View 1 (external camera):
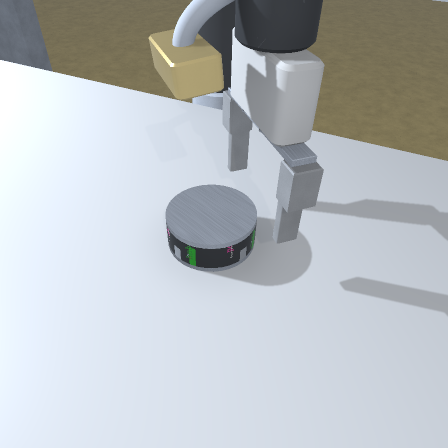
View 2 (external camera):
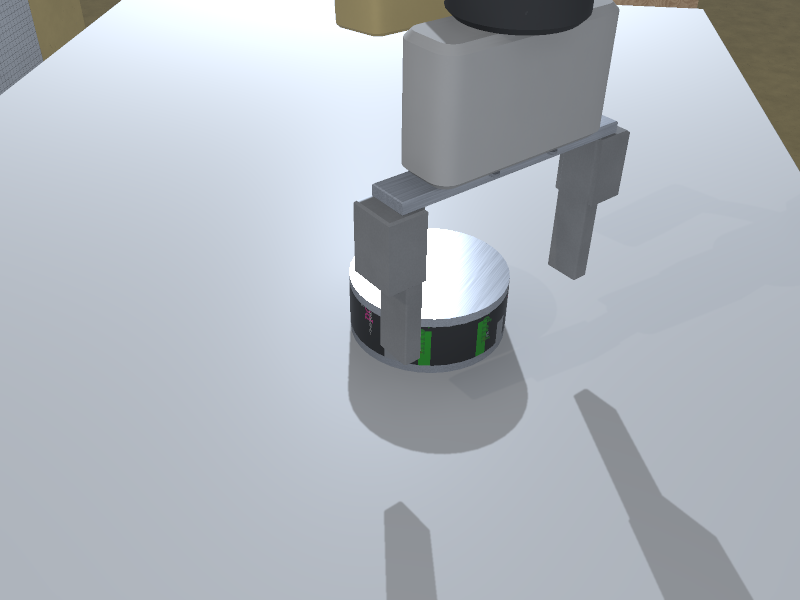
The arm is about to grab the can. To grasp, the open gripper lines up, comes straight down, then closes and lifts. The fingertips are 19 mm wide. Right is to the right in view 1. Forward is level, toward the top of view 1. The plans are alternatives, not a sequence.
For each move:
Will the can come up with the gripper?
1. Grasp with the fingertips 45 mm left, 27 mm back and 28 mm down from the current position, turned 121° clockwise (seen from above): Yes
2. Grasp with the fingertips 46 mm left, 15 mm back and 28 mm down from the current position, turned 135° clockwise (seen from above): Yes
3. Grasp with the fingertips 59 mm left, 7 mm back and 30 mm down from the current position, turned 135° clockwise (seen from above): No
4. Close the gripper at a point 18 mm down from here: No
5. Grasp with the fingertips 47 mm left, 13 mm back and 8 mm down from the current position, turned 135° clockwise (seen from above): Yes
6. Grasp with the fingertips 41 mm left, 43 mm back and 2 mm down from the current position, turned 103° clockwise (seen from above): No
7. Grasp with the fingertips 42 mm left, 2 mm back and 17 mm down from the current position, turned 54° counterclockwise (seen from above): Yes
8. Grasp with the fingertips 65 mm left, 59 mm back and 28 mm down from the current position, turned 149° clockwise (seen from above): No
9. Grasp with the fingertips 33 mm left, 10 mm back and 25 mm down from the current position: Yes
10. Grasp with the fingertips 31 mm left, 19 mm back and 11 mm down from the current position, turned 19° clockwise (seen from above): Yes
